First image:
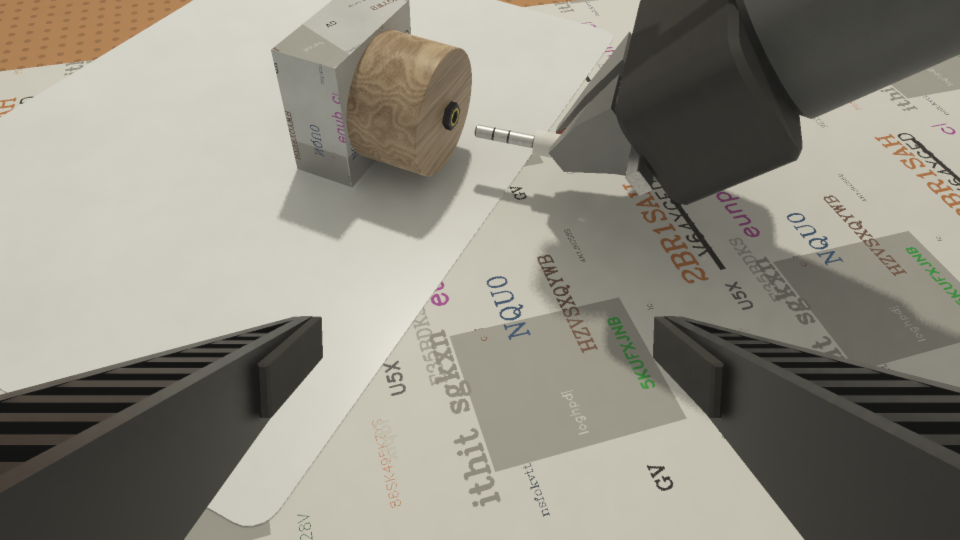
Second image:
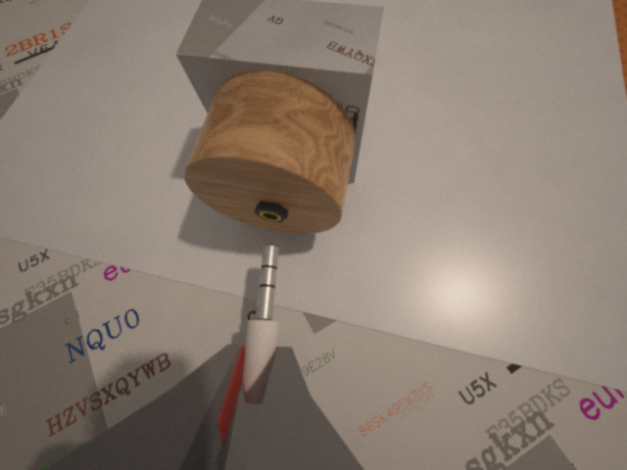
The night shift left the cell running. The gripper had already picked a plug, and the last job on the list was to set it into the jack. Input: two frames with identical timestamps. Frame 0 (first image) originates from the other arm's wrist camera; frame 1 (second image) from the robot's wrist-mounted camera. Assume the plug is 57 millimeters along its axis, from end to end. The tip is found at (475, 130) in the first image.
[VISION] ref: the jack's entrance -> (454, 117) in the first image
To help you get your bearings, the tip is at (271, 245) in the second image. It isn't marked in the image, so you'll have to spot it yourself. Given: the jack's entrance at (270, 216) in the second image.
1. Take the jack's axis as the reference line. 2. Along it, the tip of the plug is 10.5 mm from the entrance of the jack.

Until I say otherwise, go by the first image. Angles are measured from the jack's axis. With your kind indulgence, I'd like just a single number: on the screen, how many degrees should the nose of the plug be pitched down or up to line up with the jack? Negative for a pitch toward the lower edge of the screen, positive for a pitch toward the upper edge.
+5°
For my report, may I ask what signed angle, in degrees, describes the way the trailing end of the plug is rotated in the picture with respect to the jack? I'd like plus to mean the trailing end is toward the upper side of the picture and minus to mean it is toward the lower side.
+5°
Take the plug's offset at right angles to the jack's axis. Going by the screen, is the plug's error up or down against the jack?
The error is down on the screen.
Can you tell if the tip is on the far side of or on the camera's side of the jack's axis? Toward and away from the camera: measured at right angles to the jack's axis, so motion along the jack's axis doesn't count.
far side
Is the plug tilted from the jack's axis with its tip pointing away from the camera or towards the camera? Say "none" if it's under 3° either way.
towards
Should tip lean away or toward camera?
away
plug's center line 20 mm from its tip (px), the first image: (515, 138)
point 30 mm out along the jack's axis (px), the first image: (511, 134)
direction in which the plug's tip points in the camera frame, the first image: [-0.96, -0.22, 0.15]
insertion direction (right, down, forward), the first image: [-0.91, -0.32, 0.24]
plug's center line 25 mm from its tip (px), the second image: (265, 307)
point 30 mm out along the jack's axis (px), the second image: (250, 289)
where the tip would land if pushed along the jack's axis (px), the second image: (277, 222)
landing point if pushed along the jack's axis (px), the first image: (456, 124)
